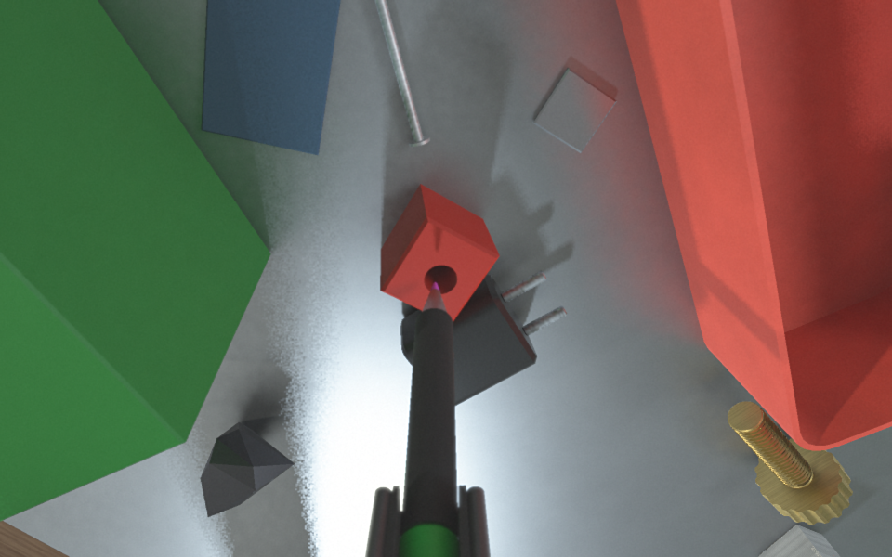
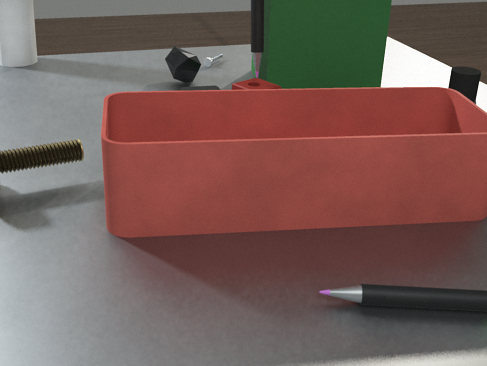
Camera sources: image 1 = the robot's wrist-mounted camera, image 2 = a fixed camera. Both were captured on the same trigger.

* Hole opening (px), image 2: x=254, y=84
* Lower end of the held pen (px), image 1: x=435, y=283
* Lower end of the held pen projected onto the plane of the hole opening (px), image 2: x=256, y=83
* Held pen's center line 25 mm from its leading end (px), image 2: x=257, y=47
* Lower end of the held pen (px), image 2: x=257, y=77
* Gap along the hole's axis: 5.3 mm
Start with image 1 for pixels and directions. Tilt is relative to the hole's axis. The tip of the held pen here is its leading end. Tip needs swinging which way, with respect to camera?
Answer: Away from the camera.
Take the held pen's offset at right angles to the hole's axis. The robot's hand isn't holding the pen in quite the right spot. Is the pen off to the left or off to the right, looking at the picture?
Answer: It's off to the left.
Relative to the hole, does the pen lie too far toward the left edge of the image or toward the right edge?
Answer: It lies too far toward the left edge.
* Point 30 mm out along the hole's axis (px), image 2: x=255, y=48
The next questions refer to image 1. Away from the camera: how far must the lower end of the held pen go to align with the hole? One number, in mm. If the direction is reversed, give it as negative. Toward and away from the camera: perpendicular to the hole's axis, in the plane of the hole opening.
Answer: 1.9
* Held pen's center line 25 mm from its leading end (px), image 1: x=434, y=331
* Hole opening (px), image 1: x=440, y=279
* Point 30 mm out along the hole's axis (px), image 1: x=450, y=329
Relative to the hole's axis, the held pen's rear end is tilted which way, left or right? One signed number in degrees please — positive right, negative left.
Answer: -6.1
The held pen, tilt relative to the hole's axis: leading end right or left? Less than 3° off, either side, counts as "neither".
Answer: Right
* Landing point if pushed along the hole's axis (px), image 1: x=433, y=276
